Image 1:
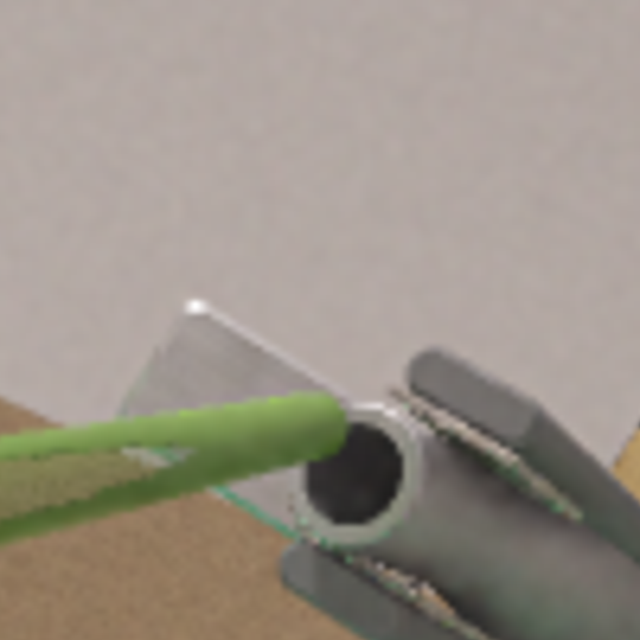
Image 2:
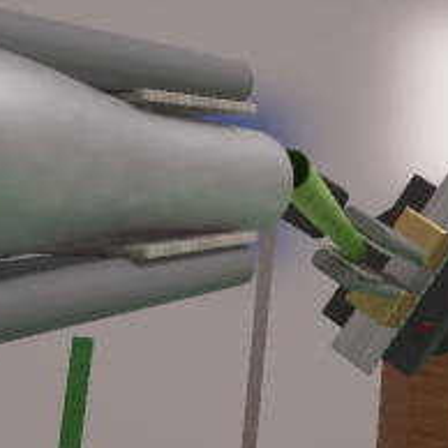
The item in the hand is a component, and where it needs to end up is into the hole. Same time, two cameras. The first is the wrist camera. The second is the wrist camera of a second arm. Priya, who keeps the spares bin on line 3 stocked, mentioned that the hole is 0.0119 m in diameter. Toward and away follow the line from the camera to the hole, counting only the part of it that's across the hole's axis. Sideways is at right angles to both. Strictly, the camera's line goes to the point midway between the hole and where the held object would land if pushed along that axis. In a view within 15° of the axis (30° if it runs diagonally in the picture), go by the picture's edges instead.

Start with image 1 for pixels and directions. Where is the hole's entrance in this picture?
(353, 474)
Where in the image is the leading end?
(314, 425)
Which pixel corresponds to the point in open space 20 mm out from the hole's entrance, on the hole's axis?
(280, 438)
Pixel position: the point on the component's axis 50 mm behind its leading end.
(202, 449)
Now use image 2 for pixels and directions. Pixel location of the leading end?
(289, 170)
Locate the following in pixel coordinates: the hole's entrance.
(248, 182)
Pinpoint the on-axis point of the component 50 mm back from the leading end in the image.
(321, 208)
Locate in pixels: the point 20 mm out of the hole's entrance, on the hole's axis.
(302, 188)
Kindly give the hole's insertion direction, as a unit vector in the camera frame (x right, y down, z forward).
[-0.47, -0.06, -0.88]
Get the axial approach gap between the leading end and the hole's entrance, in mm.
11 mm
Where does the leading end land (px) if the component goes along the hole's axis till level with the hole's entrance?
(259, 165)
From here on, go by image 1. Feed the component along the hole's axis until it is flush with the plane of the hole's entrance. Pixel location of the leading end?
(352, 445)
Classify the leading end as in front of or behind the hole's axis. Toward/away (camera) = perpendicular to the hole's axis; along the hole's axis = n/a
Behind
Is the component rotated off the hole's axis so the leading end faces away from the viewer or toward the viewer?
Away
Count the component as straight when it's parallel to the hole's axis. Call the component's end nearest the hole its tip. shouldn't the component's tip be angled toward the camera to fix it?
yes
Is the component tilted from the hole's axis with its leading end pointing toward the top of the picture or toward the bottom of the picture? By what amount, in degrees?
Up, 8 deg
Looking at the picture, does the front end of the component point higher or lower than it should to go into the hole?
higher
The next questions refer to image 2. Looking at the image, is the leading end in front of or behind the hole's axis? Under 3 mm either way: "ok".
ok
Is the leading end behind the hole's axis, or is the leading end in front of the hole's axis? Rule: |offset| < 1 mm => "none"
In front
